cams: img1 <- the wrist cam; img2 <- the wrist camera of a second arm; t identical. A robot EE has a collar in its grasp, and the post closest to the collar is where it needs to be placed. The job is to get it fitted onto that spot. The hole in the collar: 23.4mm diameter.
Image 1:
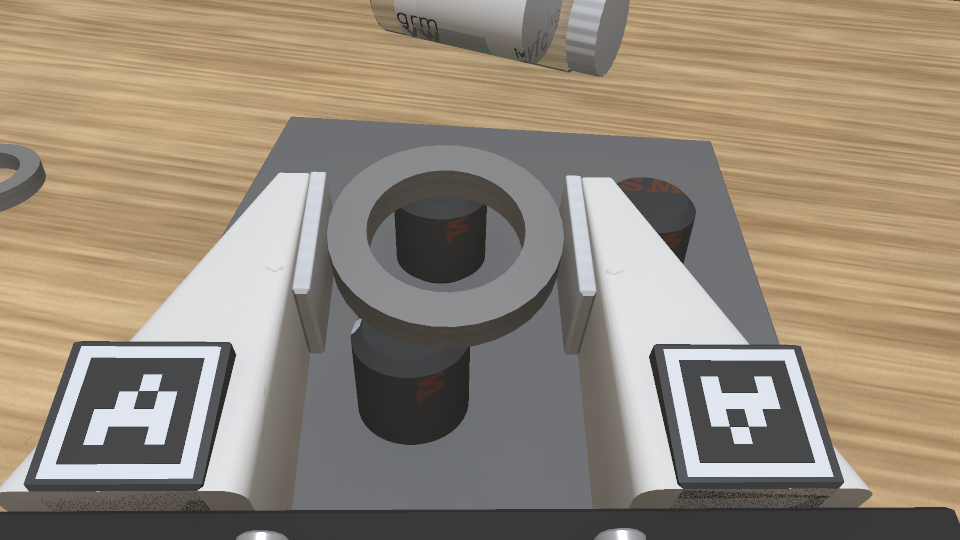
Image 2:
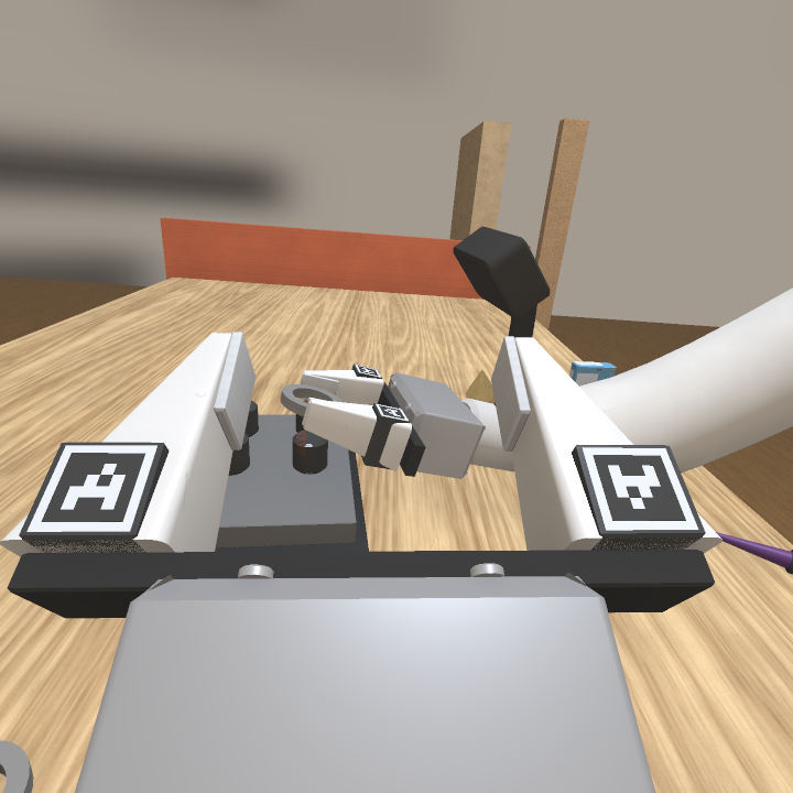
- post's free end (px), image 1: (410, 325)
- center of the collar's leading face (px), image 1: (446, 252)
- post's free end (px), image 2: (310, 435)
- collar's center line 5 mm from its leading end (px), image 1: (446, 231)
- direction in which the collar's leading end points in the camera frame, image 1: [-0.04, 0.60, 0.80]
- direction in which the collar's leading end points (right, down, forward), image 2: [-0.31, 0.90, 0.30]

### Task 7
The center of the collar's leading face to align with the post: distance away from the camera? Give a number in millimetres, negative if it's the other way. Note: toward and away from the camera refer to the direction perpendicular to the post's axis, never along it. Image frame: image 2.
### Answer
-6

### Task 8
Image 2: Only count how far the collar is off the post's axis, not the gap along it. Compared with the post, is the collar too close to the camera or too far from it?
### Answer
Too far
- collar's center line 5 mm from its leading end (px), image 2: (312, 398)

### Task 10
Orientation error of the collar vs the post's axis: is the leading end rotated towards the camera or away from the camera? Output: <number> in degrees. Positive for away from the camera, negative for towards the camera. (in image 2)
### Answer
-2
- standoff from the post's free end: 16 mm
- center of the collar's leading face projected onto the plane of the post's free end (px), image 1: (446, 327)

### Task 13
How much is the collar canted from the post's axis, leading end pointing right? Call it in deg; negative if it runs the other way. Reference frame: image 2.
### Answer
-14

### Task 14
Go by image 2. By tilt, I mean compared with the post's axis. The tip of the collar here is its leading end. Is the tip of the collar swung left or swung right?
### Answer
It's swung left.
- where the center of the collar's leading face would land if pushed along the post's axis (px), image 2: (310, 430)
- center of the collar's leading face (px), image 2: (310, 406)
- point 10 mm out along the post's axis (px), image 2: (310, 419)
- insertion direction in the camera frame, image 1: [-0.03, 0.78, 0.62]
